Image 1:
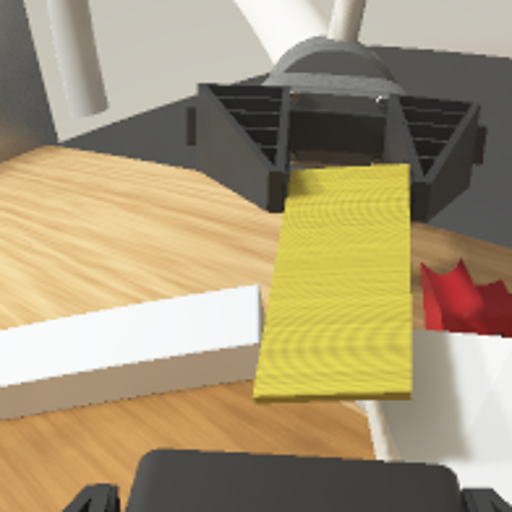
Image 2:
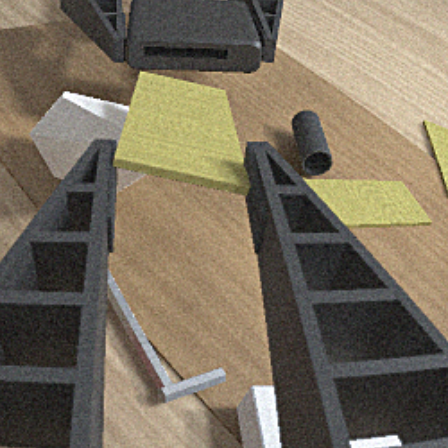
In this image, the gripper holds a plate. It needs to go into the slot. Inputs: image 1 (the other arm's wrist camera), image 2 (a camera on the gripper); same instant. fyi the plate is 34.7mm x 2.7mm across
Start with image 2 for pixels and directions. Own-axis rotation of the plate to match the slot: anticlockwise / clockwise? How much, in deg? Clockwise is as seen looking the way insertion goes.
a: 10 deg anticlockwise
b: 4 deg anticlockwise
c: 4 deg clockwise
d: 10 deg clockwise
a

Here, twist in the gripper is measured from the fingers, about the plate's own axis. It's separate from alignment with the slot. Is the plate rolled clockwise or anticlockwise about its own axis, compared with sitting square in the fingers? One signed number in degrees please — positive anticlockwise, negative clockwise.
-11

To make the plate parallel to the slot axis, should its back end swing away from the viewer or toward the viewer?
away

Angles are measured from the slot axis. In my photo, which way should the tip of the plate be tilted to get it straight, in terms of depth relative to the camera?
Toward the camera

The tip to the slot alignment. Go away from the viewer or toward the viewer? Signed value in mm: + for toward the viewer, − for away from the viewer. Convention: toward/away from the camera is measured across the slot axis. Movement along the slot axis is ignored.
-1.1

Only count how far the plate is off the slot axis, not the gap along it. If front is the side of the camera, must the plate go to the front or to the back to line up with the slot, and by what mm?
To the back, 1.1 mm.

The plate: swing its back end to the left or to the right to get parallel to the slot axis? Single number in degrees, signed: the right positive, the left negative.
1
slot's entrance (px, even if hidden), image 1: [319, 480]
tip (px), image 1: [331, 398]
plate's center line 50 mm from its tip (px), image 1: [343, 257]
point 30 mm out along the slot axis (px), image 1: [319, 397]
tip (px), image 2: [182, 83]
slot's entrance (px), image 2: [185, 52]
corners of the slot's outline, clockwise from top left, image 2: [144, 46], [227, 49], [226, 59], [143, 56]
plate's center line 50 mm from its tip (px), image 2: [182, 122]
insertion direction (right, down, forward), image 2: [-0.03, -0.64, 0.77]
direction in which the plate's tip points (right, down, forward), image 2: [0.01, -0.40, 0.92]
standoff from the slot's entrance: 28.9 mm
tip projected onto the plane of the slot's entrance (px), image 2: [179, 50]
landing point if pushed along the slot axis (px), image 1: [333, 477]

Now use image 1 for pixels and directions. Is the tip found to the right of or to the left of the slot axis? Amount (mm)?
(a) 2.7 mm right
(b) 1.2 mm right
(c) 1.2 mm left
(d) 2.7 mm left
a
